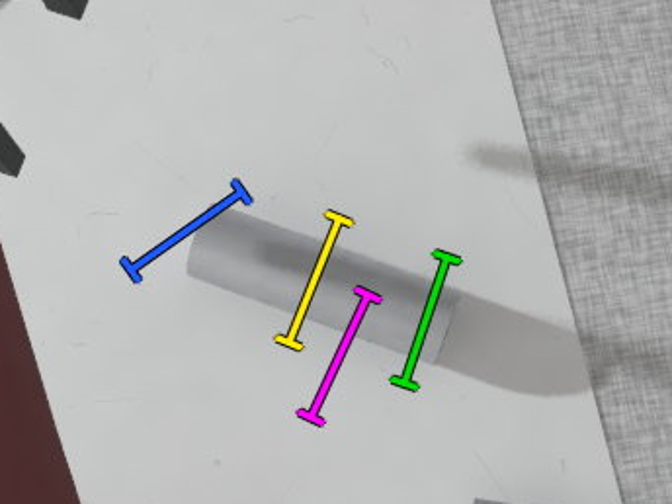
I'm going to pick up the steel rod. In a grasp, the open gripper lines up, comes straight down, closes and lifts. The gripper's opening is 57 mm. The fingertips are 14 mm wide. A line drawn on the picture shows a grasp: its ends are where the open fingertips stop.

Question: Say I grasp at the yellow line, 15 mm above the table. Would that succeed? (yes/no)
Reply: yes
